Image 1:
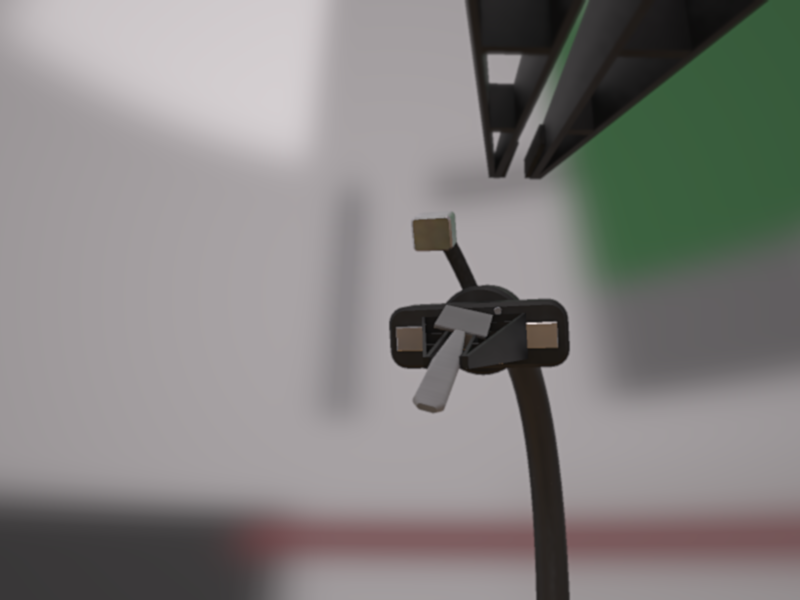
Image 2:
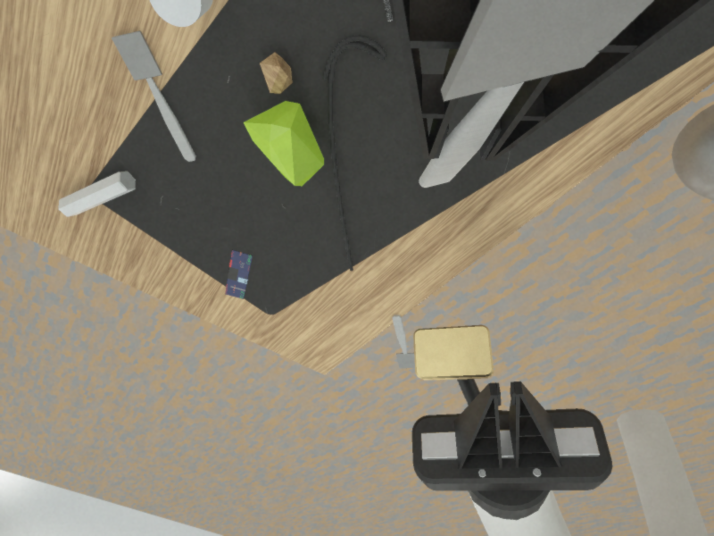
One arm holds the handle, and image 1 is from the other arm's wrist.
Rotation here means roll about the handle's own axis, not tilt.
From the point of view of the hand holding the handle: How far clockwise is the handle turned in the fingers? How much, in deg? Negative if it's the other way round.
-15.7

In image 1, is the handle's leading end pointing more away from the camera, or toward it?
Toward

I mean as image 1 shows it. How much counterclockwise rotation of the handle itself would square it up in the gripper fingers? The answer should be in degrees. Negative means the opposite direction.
15.7

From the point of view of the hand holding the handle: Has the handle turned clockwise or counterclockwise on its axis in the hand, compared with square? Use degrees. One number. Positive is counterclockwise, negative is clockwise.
15.7
